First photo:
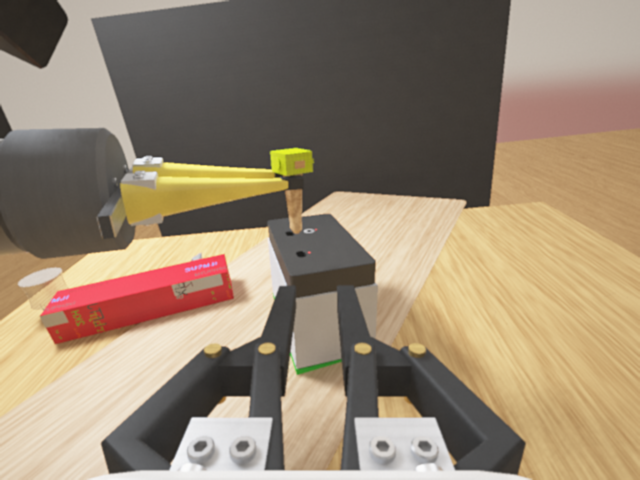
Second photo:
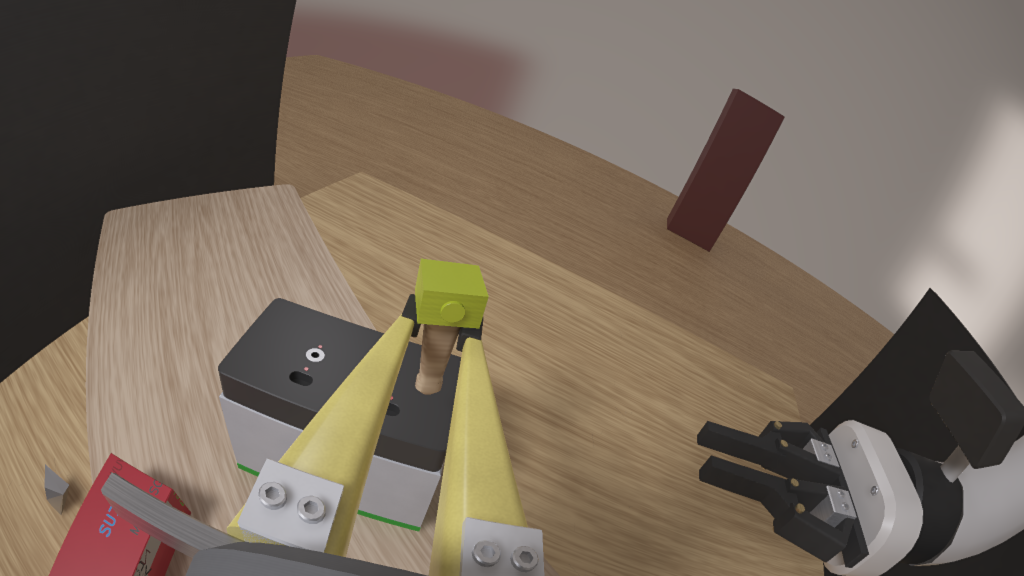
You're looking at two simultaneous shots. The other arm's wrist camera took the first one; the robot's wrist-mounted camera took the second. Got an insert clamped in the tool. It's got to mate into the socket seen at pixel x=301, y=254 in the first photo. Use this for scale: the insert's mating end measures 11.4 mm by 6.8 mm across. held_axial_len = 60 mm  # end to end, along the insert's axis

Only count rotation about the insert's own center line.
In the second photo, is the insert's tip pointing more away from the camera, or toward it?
away
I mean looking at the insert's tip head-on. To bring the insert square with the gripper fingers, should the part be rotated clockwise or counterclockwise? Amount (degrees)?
14° counterclockwise
